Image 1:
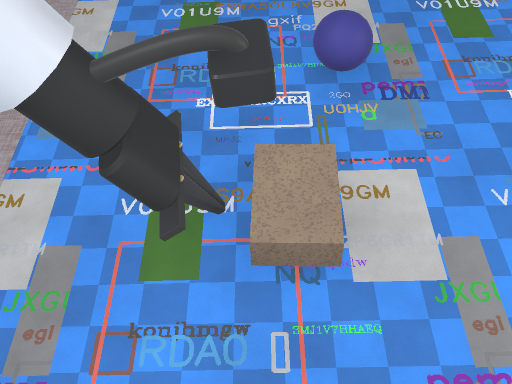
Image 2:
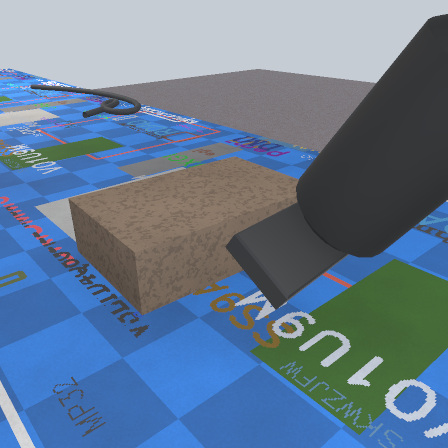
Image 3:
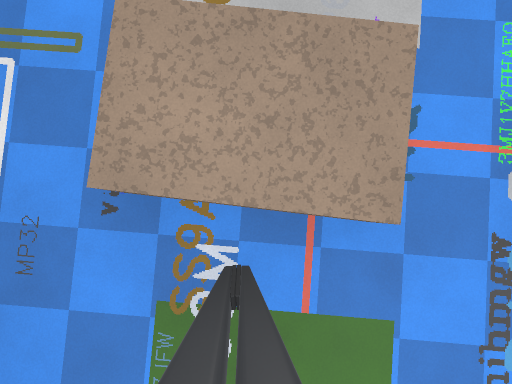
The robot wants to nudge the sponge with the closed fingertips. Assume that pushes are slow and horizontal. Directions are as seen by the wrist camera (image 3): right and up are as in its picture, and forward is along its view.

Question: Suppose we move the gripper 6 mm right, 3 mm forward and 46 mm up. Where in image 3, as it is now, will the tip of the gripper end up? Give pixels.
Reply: (253, 151)

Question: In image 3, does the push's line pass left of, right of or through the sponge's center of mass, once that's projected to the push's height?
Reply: Through it

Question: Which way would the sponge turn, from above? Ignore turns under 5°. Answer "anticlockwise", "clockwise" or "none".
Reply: none
